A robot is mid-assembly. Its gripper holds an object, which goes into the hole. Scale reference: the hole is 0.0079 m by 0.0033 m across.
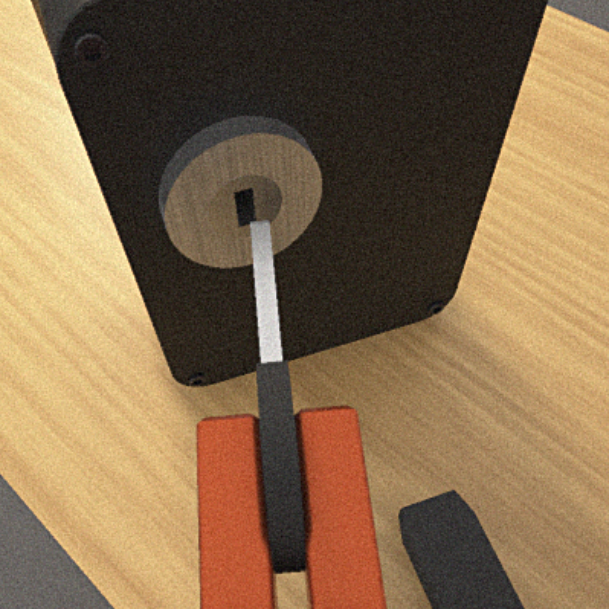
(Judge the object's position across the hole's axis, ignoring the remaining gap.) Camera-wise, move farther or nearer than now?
Farther
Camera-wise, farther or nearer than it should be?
Nearer
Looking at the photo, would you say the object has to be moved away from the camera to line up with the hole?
Yes
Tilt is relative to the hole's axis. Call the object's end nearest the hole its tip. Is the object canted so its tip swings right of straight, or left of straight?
Right
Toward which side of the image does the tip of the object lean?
Right
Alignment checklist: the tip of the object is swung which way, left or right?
right
